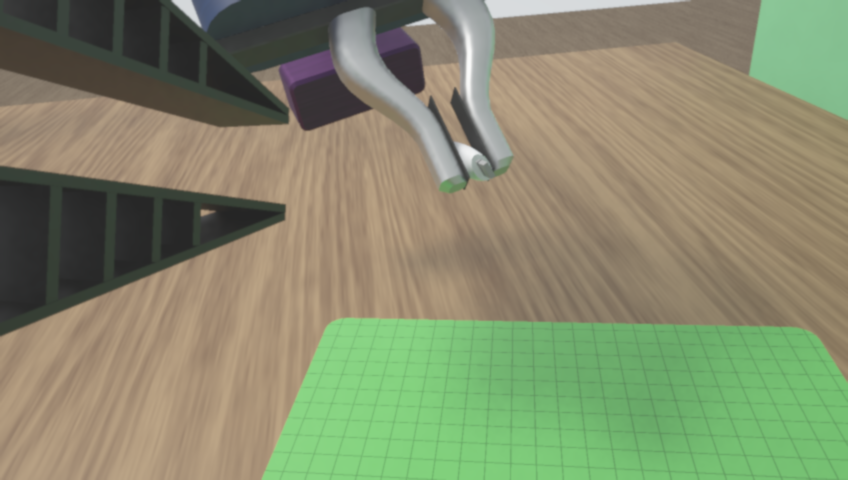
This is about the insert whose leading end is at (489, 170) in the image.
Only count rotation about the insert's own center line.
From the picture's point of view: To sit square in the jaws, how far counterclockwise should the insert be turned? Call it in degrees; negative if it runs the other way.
-16
